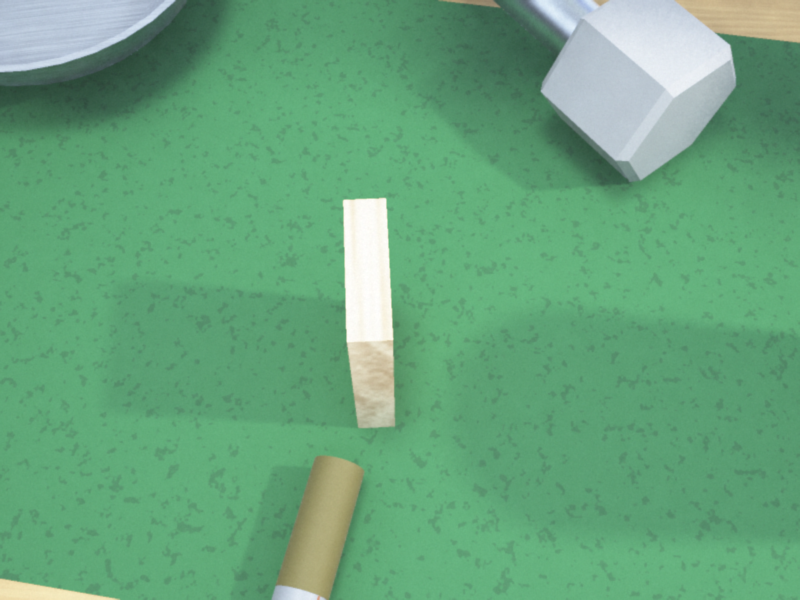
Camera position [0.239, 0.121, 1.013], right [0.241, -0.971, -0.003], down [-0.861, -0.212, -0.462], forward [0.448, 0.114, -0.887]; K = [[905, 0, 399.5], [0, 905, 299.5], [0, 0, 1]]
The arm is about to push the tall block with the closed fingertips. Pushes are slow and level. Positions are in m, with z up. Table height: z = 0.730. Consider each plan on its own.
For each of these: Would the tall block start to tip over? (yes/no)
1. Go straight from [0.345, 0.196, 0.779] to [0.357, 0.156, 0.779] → yes
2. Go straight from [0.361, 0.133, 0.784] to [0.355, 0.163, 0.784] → yes
